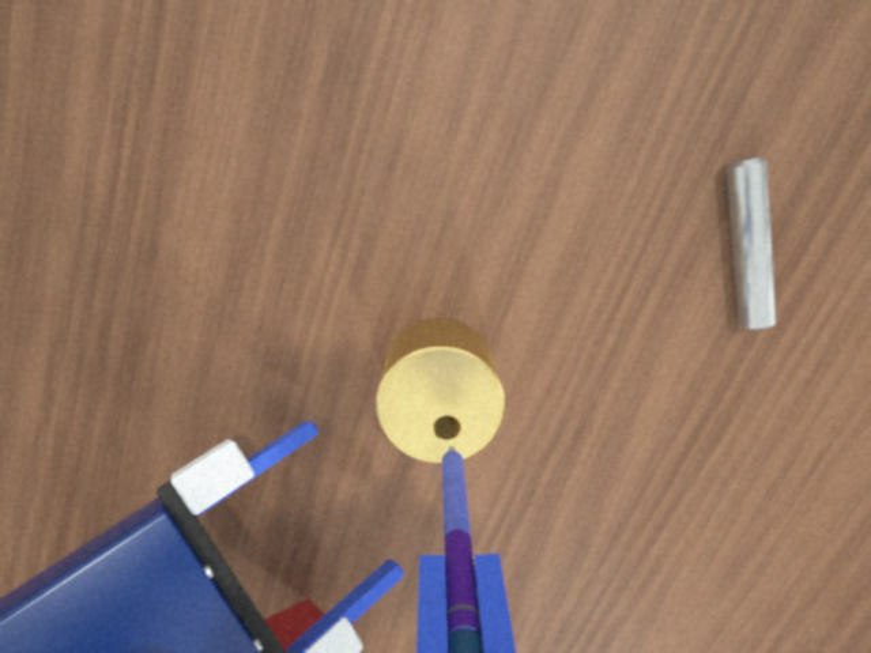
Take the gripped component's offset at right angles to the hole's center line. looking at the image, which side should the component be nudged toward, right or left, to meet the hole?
left
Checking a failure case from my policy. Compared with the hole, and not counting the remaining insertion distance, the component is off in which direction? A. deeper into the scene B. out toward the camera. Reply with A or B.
B
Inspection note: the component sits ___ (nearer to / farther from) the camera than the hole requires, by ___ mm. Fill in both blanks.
Nearer to, 1 mm
